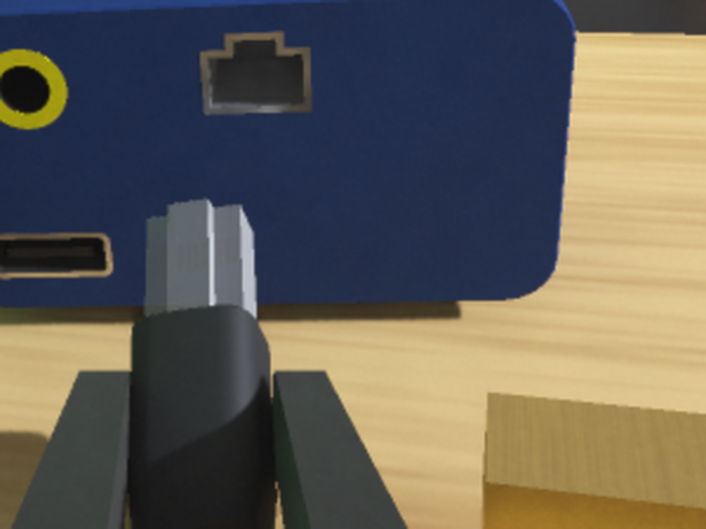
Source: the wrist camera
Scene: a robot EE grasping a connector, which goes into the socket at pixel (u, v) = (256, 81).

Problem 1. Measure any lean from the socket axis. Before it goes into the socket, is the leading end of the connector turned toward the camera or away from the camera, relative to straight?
toward
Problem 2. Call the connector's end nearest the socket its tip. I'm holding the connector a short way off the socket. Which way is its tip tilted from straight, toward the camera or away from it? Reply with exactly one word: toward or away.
toward
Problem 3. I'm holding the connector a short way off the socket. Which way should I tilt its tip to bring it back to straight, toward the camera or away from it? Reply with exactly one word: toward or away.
away
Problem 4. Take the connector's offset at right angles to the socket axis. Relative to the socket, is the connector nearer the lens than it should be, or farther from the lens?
Farther
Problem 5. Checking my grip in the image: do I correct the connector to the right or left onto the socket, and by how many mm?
Right, 5.1 mm
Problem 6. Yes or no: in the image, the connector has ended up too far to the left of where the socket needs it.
Yes
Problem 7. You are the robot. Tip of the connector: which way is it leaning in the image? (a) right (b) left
b
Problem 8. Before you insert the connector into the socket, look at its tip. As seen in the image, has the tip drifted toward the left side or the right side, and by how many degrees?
The left side, 6 degrees
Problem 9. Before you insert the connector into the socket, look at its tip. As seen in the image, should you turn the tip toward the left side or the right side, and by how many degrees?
The right side, 6 degrees
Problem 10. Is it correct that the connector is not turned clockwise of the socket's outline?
Yes
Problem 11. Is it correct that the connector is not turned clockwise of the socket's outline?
Yes
